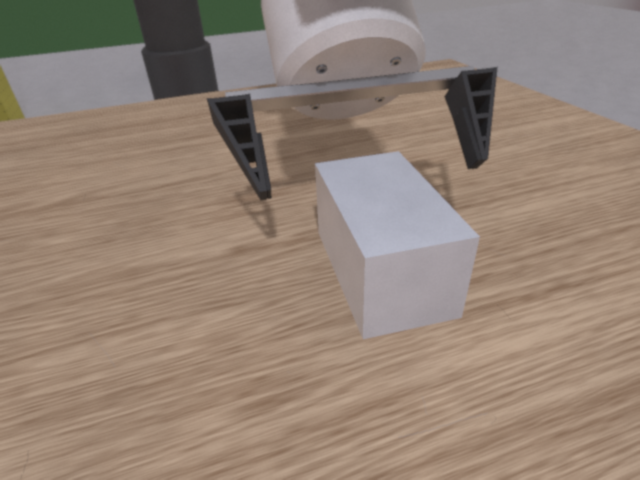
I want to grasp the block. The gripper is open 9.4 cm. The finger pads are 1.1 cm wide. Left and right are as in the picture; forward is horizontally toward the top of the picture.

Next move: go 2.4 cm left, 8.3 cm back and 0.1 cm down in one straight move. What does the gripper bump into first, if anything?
The block
